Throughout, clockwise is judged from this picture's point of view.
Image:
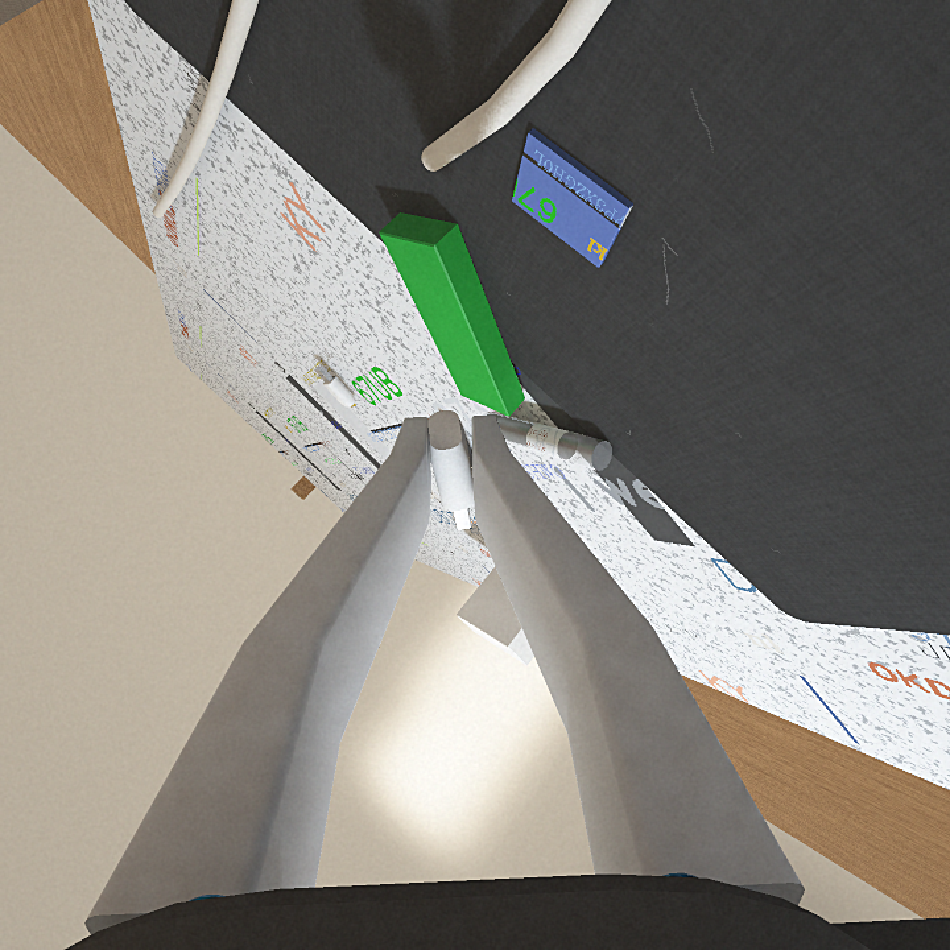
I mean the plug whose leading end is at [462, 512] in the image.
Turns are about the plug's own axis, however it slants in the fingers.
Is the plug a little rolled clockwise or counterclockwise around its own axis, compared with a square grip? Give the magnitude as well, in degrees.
5 deg counterclockwise
